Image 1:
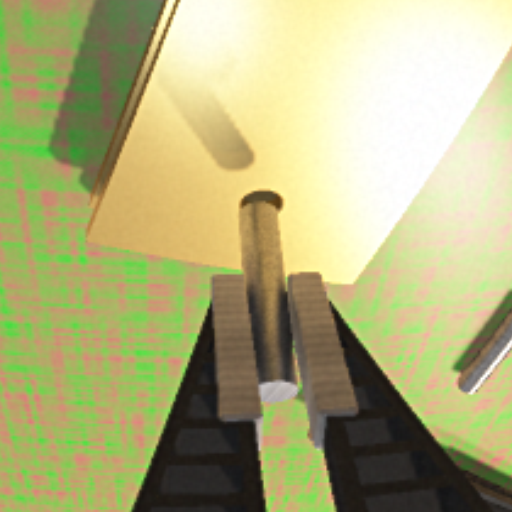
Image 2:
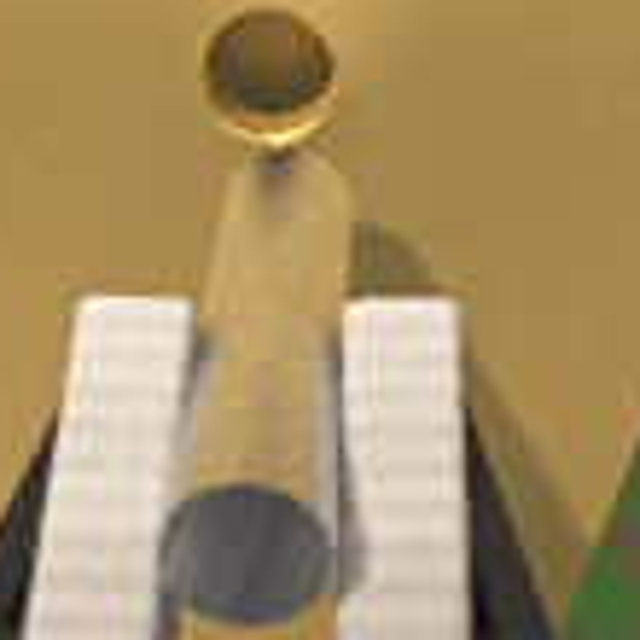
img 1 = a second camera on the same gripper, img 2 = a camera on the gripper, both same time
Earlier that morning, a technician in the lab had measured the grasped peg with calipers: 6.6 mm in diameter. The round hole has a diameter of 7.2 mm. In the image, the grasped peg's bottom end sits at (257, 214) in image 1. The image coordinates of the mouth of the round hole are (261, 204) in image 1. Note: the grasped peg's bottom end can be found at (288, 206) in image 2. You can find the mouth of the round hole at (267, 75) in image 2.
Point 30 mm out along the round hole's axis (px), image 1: (276, 347)
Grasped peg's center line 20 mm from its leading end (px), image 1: (267, 312)
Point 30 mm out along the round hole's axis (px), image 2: (224, 314)
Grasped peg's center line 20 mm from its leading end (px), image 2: (266, 383)
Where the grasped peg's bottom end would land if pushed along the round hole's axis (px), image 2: (294, 160)
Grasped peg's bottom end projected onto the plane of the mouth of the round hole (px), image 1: (255, 185)

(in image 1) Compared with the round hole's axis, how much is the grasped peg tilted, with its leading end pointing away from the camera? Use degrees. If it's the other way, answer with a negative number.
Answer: 0

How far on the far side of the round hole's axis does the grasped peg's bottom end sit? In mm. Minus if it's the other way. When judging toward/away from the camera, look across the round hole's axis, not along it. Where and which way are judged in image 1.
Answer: -5

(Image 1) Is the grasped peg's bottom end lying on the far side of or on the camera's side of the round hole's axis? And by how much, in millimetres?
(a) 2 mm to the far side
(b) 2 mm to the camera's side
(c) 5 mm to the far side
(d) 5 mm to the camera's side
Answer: d

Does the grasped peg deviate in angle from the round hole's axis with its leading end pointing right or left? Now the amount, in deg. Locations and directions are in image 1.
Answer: 0°
